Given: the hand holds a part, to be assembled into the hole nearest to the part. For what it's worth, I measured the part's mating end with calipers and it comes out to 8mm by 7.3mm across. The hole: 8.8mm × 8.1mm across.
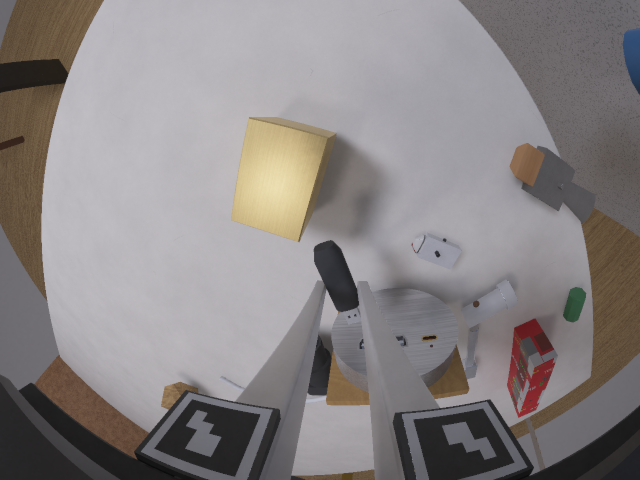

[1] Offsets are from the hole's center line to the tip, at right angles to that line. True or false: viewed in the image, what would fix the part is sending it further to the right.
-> True

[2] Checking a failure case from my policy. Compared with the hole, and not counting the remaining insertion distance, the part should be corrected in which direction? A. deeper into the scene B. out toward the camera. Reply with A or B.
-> B

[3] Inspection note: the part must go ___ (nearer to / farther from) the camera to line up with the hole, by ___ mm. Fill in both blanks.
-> Nearer to, 3.3 mm

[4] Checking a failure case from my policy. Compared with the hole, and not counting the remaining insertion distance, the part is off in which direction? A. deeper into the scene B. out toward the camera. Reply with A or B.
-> A

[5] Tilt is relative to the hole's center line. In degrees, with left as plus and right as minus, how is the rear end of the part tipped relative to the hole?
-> +12°

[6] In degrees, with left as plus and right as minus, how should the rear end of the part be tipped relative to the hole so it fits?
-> -12°

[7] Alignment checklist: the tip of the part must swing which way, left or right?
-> left
